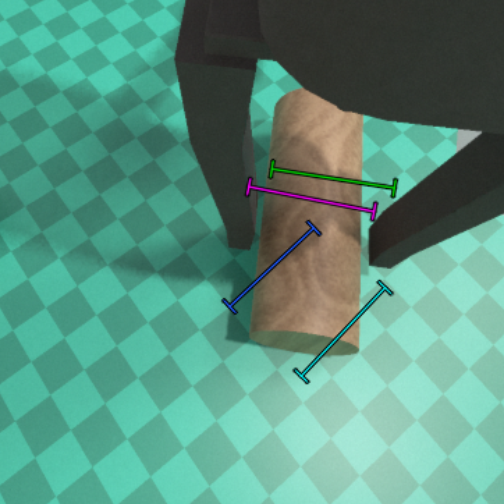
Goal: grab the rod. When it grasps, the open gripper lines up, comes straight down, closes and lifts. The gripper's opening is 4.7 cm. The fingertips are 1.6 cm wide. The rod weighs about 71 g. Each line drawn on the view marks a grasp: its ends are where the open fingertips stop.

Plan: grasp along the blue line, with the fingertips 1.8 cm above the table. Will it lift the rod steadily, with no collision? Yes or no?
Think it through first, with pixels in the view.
Open fingertips: (229, 306) and (313, 227)
Way in: a finger hits the rod at (321, 202).
Answer: No
